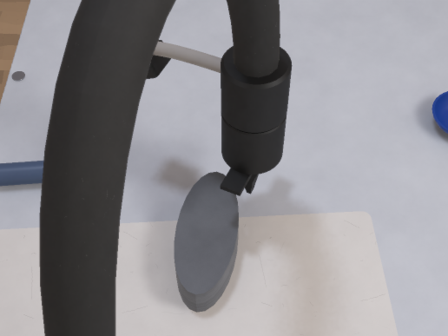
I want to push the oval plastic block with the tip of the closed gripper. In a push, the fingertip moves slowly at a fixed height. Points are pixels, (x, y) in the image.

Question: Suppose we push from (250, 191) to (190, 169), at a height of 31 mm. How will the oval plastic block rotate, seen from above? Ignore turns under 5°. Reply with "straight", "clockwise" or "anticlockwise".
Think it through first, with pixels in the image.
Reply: In the image, it goes mostly left.
The center of mass is at (207, 239). Projected to the push's height, it's at (207, 233).
The push's line passes above the center of mass.
Pushing left, above the center of mass, turns it counterclockwise.
Answer: anticlockwise
